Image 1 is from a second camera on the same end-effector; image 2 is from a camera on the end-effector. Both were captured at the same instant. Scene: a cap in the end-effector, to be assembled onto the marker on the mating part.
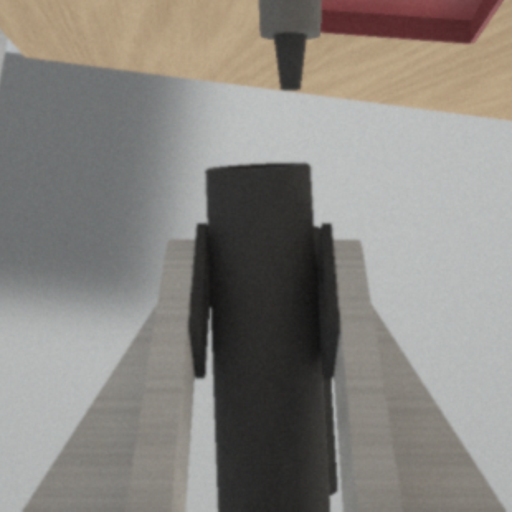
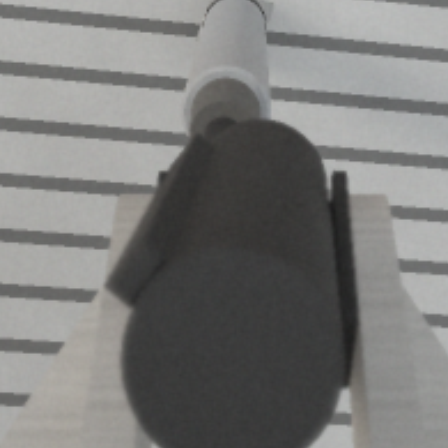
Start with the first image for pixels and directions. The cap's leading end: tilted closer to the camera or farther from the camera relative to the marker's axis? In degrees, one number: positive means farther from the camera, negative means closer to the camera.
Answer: -3.9

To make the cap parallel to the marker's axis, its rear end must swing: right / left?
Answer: left

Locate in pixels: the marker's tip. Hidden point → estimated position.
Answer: (290, 89)

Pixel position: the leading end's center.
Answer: (257, 166)

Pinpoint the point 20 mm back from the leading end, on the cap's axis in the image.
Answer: (264, 309)

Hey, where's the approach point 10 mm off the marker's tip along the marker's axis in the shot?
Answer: (291, 157)

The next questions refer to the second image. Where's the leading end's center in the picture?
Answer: (260, 185)

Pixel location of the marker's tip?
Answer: (221, 153)

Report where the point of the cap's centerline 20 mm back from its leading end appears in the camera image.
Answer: (252, 238)

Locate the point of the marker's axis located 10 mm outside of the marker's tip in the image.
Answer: (218, 178)

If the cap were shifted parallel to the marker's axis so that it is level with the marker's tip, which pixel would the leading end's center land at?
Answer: (259, 157)

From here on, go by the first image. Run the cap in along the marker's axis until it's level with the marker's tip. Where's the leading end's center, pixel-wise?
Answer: (258, 89)
